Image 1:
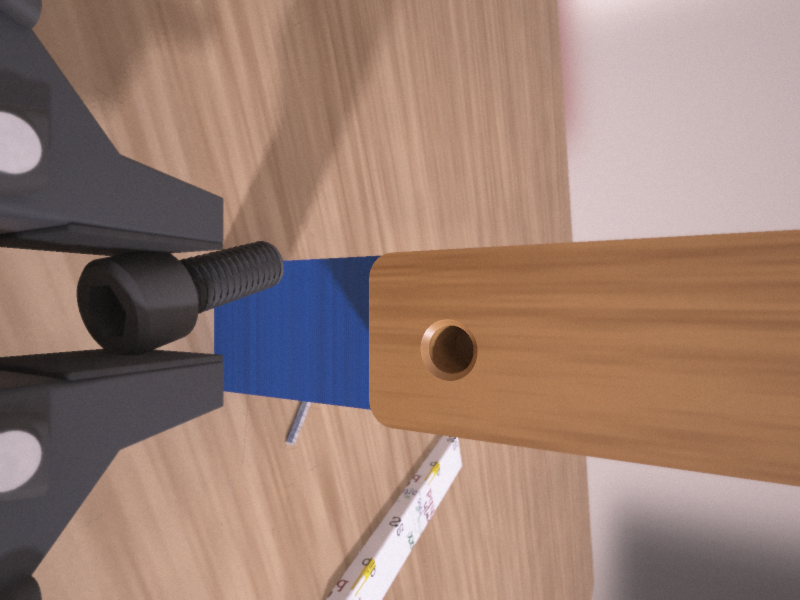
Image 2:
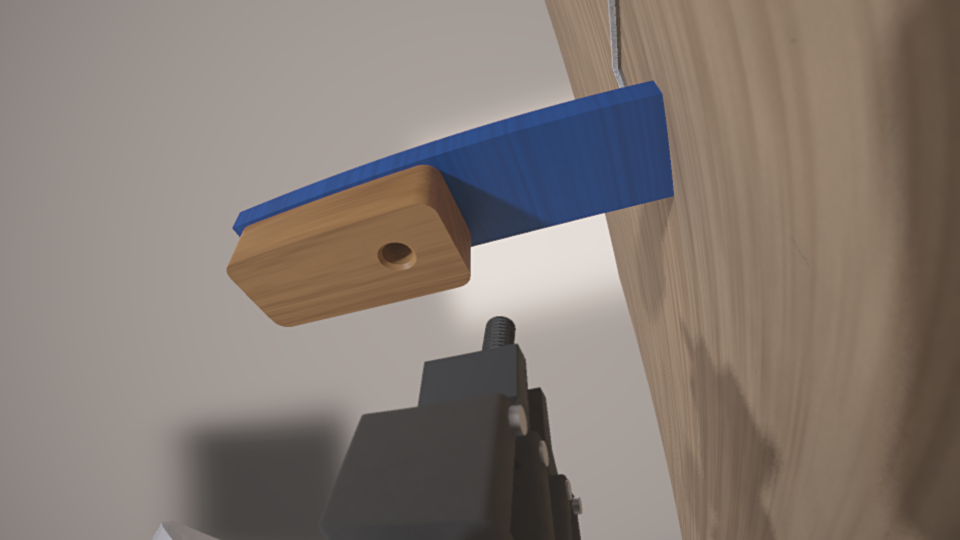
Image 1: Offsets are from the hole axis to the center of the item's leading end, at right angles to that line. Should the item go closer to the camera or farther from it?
Closer
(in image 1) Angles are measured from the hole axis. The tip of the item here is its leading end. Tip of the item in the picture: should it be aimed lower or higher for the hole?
lower
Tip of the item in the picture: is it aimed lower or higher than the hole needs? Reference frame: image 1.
higher
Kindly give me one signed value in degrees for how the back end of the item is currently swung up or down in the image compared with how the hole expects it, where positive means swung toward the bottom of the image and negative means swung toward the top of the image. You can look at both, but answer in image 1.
+15°
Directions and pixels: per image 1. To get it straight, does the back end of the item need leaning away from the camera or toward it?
Away from the camera
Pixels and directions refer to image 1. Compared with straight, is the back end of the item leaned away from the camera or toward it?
Toward the camera
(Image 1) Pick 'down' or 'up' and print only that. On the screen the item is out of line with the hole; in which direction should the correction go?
down
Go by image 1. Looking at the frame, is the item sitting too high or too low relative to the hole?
Too high
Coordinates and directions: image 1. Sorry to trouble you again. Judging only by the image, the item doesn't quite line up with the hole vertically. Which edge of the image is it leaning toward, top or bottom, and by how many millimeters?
Top, 15.4 mm
